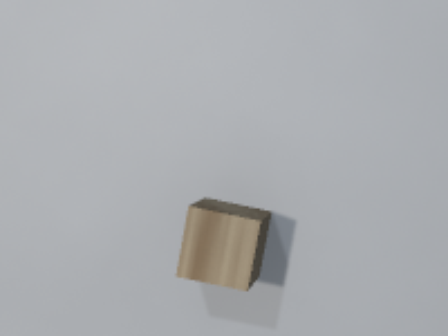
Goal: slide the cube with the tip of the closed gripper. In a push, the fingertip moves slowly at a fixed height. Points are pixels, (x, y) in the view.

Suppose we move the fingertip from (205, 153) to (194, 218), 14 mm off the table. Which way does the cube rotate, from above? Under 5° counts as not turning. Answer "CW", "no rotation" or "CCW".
CCW

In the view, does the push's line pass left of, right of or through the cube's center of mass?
Left of it

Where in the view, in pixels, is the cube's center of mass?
(225, 242)

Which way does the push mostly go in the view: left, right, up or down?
down
